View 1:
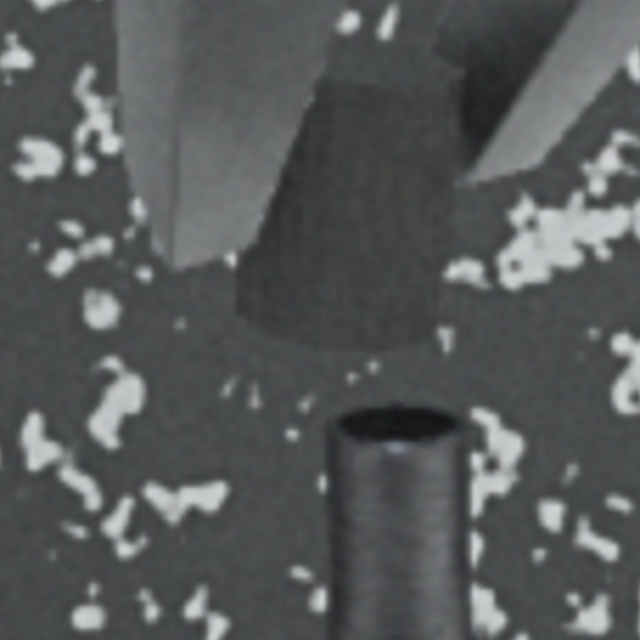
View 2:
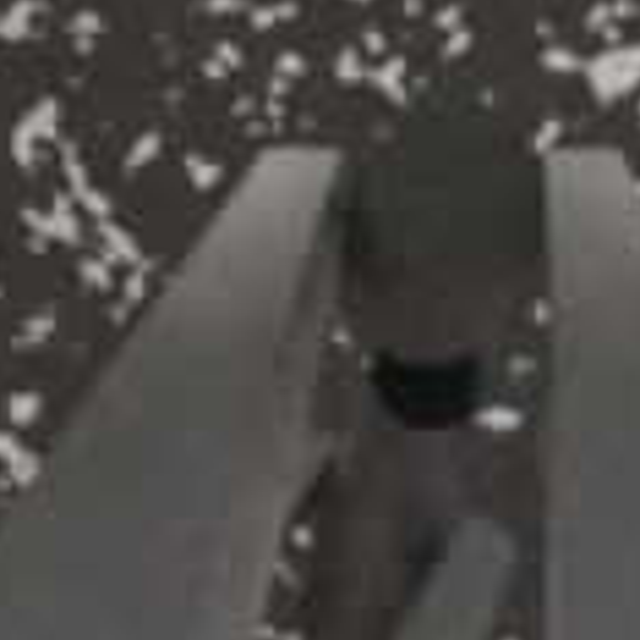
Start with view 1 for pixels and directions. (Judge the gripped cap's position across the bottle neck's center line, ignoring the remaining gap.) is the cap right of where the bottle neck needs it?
no
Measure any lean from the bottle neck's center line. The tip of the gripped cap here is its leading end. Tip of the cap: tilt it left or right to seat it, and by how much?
Right by 5°
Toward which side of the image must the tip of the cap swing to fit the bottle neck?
Right
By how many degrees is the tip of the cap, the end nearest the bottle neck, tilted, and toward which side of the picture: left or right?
5° to the left
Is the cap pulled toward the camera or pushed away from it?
pushed
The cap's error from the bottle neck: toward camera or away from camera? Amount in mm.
Away from camera, 4.3 mm.
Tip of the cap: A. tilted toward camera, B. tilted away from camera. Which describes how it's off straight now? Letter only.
B
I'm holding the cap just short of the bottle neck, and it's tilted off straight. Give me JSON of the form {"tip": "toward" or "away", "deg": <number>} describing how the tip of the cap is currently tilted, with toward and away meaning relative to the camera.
{"tip": "away", "deg": 5}
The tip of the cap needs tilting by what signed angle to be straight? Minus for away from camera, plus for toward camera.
+5°
